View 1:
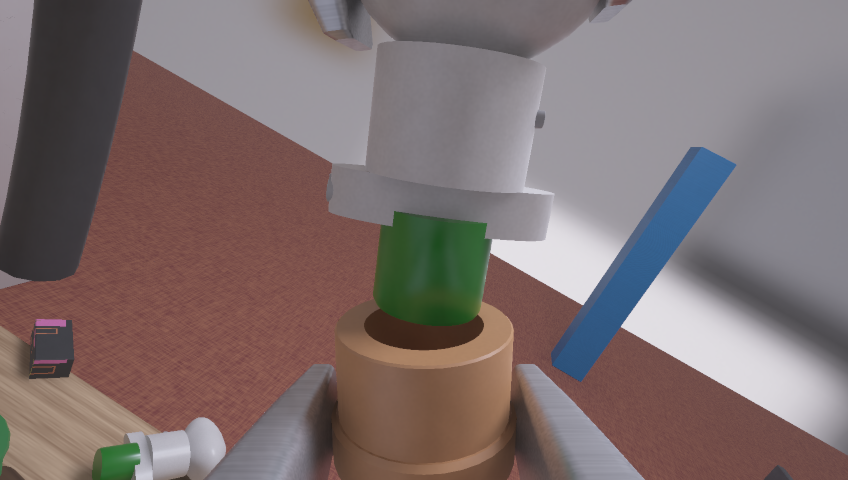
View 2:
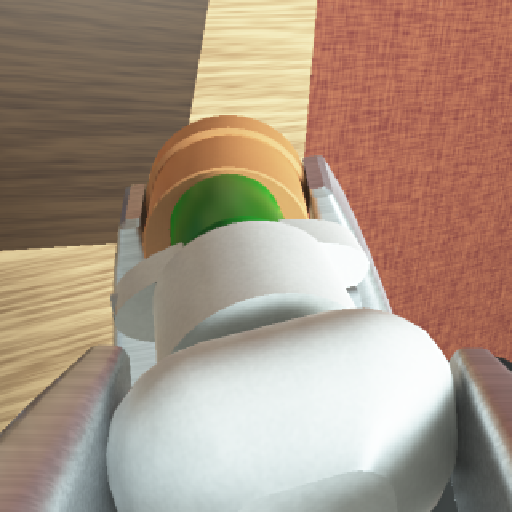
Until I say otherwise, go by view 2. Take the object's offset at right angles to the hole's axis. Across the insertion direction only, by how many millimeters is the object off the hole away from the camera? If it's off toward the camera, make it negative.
-6.1 mm

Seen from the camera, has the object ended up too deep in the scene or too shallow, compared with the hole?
Too shallow

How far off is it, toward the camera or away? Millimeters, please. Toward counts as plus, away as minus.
+6.1 mm

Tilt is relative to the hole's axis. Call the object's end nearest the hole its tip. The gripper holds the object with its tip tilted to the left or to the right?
The tip is tilted to the left.

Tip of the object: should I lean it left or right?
Right.
